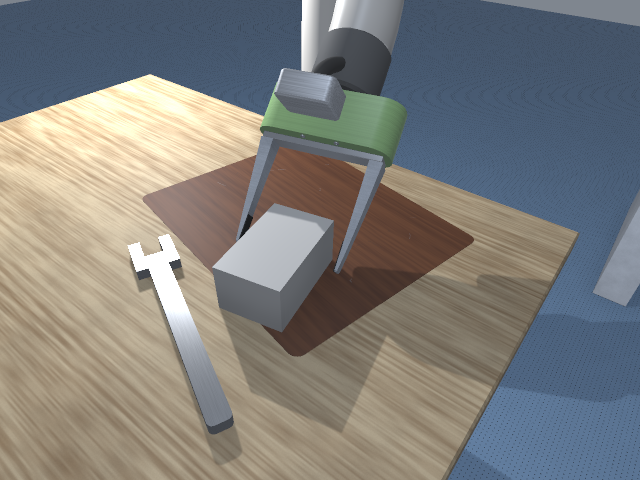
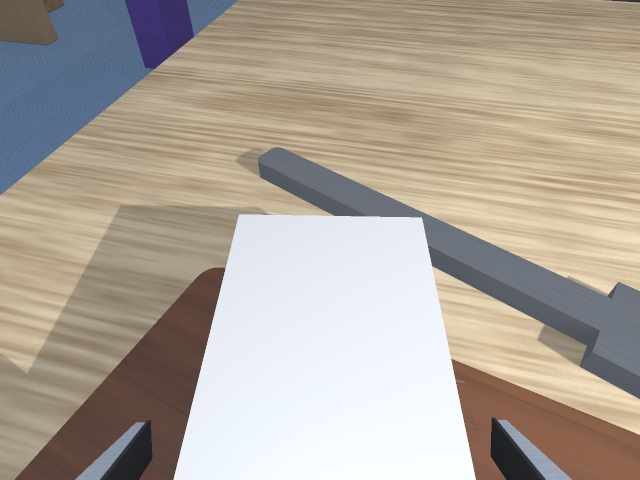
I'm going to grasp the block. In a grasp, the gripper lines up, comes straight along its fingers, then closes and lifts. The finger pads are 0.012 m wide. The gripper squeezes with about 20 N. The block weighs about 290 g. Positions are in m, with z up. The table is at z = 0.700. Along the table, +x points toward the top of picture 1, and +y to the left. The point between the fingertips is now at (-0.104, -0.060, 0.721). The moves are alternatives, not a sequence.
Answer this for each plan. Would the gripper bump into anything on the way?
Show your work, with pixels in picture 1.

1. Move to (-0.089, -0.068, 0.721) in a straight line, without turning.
Path of the gripper's tip: (286, 257) to (294, 247)
Height above the table: 0.021 m to 0.021 m
Nothing is in the way.
Answer: No

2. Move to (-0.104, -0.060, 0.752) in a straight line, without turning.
Path of the gripper's tip: (286, 257) to (285, 231)
Height above the table: 0.021 m to 0.052 m
Nothing is in the way.
Answer: No

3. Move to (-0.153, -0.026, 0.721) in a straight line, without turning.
Path of the gripper's tip: (286, 257) to (242, 294)
Height above the table: 0.021 m to 0.021 m
Nothing is in the way.
Answer: No
